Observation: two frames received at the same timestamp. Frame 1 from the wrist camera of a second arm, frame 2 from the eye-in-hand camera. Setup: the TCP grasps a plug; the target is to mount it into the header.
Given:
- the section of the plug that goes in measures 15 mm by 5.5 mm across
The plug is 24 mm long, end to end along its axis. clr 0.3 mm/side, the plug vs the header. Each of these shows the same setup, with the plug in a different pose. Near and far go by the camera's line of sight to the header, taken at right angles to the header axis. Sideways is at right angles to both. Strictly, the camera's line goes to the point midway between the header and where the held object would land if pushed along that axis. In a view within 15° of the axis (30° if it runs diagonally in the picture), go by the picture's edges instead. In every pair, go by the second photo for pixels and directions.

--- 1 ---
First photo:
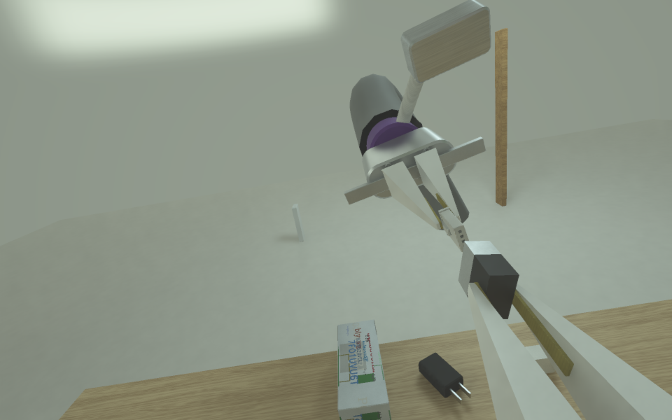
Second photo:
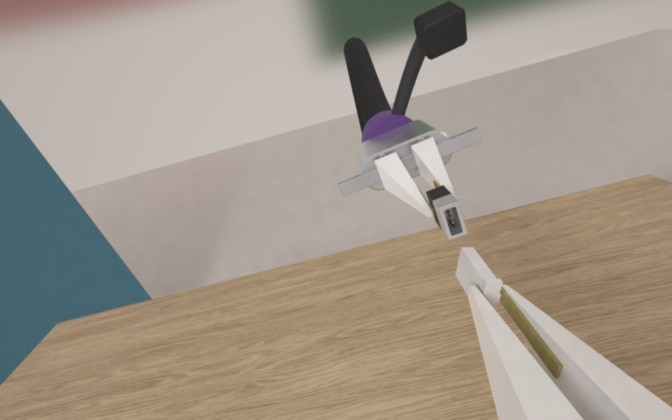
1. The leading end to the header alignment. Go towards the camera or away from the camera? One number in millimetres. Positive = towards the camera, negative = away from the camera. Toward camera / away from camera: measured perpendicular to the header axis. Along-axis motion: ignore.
+2.8

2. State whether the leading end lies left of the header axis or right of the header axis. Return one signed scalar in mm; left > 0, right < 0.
+6.7

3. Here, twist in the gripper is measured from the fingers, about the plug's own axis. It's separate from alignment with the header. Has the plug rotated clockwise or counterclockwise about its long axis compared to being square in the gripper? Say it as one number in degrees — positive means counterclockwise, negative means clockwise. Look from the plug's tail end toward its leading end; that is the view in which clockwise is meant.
-1.4

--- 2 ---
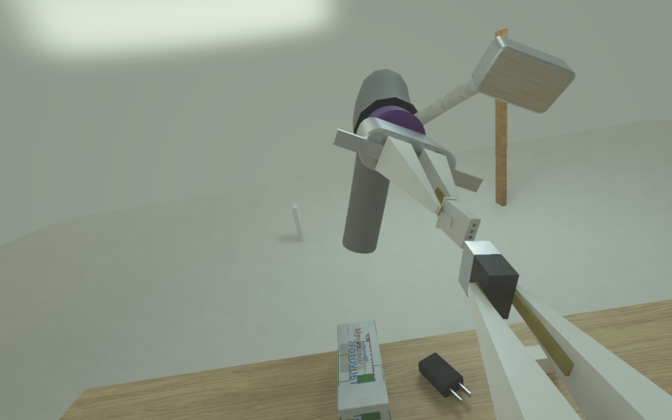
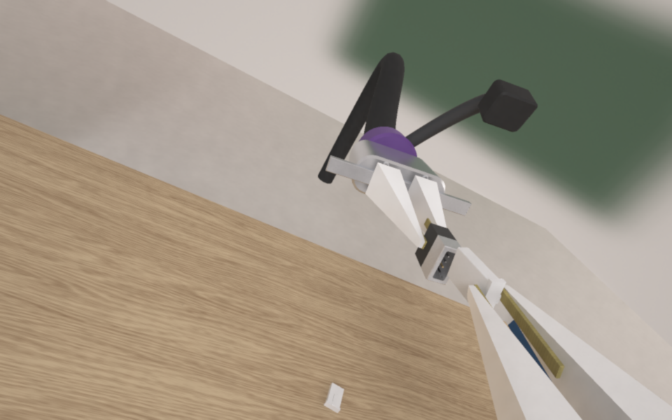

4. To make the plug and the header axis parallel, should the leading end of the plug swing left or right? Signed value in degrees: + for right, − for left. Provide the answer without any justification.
+6.6

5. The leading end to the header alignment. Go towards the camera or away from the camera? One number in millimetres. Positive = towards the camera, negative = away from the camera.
-6.0

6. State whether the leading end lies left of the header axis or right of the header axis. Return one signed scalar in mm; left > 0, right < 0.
-5.7

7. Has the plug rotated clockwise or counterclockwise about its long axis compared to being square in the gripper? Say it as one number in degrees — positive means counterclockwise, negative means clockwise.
-10.8
